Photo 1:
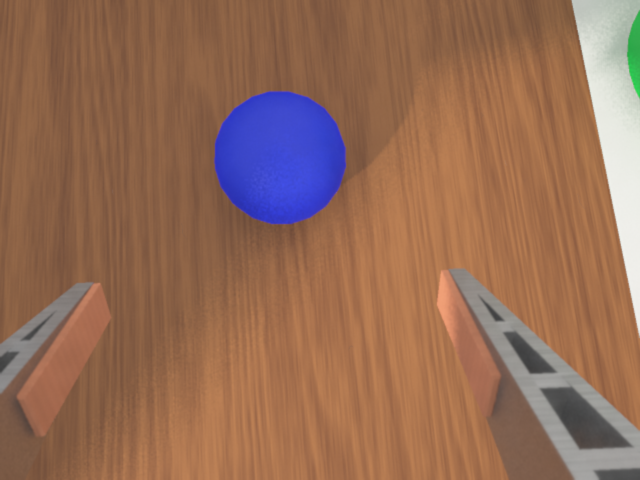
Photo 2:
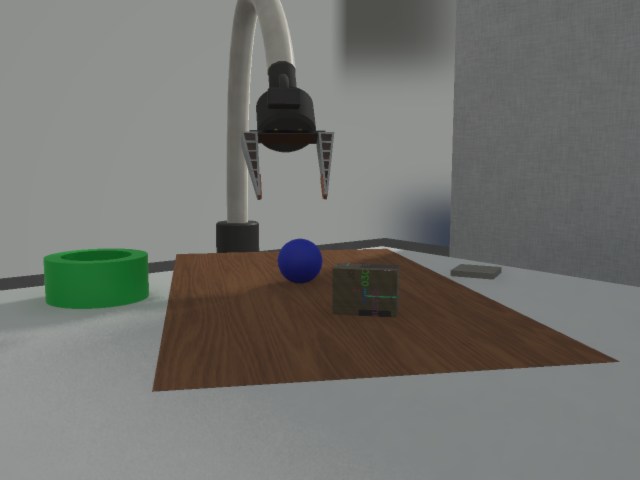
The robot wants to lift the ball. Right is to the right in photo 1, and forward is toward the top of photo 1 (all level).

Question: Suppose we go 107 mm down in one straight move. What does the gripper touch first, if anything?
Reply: The table
